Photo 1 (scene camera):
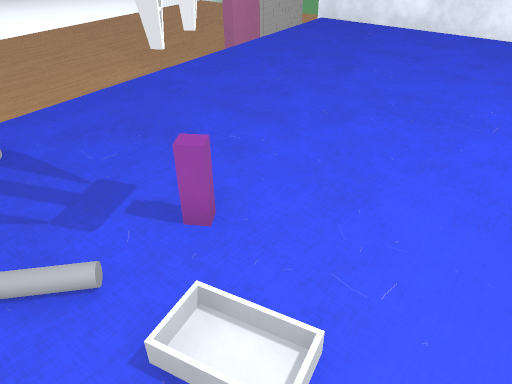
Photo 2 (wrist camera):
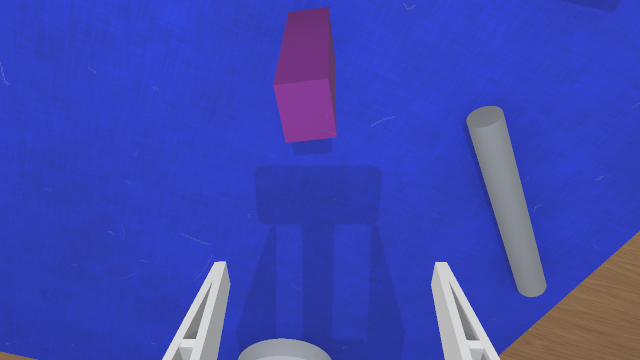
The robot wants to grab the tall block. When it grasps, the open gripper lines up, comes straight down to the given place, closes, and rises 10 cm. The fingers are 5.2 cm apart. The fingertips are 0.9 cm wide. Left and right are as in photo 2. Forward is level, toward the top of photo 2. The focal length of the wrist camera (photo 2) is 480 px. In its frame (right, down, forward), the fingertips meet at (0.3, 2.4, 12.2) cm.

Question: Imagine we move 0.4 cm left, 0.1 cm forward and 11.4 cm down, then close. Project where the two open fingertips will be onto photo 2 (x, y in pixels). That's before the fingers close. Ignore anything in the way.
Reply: (261, 75) and (379, 74)

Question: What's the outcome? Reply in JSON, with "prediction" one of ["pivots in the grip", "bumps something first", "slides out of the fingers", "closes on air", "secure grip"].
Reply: {"prediction": "secure grip"}

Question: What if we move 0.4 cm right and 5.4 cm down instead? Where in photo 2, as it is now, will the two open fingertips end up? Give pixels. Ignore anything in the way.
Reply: (266, 153) and (418, 152)

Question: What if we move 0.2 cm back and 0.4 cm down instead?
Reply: (231, 265) and (429, 266)

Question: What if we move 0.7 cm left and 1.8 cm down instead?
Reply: (213, 223) and (396, 223)

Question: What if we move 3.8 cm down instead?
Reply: (248, 182) and (412, 181)

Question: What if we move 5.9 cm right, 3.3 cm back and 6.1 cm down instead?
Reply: (412, 214) and (544, 214)
